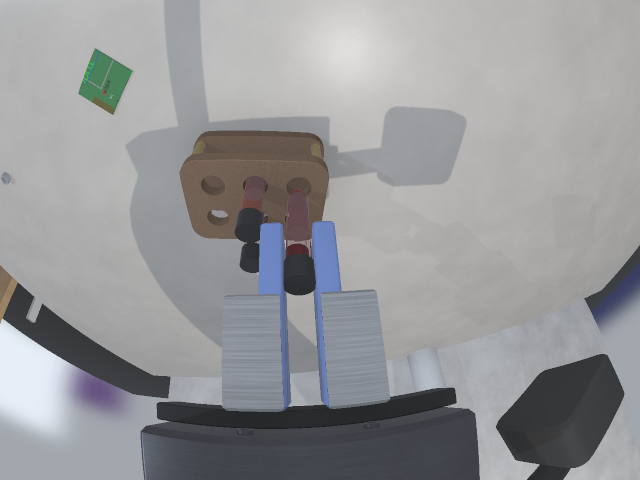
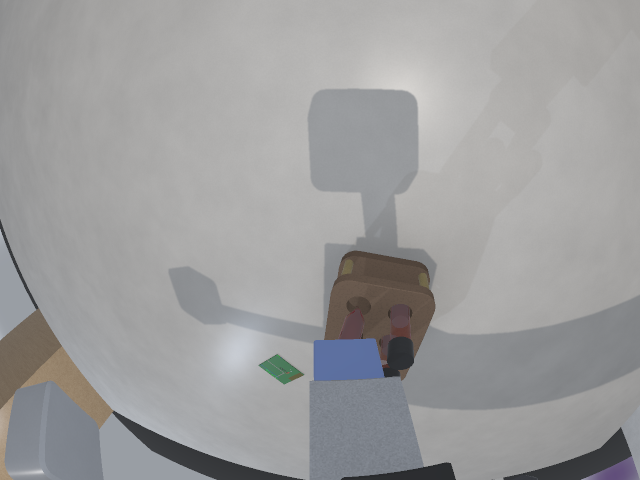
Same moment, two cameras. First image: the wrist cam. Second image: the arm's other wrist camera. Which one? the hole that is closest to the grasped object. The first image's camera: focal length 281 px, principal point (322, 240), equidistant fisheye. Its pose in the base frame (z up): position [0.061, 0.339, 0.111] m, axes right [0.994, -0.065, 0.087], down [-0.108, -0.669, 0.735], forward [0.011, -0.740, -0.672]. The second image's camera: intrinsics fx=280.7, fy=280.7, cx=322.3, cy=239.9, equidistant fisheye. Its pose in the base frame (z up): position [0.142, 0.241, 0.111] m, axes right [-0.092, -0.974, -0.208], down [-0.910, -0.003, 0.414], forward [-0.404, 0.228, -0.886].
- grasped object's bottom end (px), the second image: (357, 309)
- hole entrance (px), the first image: (298, 187)
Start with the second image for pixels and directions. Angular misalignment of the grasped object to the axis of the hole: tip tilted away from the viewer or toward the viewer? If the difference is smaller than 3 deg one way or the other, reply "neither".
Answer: neither
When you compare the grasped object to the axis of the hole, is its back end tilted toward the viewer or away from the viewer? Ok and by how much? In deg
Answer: 0.9 deg away
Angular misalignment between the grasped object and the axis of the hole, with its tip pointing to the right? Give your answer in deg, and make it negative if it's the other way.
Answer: +3.9
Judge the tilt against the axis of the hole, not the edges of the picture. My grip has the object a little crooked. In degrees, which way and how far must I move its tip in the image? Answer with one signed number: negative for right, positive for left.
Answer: 3.9°
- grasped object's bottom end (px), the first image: (297, 190)
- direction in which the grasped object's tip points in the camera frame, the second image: [0.28, -0.42, 0.87]
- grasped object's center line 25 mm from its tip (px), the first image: (298, 222)
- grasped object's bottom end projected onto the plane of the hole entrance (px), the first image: (297, 187)
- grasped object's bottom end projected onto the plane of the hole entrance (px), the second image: (358, 307)
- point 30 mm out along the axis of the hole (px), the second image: (350, 348)
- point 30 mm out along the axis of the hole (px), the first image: (300, 230)
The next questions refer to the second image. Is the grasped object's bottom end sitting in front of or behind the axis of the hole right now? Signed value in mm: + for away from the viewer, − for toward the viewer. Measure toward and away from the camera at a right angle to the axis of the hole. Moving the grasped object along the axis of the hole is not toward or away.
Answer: +0.7
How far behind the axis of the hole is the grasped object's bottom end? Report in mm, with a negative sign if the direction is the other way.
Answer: +0.7
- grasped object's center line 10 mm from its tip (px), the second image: (354, 322)
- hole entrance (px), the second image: (358, 306)
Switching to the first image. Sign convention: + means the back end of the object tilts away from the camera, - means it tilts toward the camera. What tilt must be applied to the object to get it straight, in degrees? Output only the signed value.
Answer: +3.9
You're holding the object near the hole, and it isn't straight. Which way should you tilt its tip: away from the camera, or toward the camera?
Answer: toward
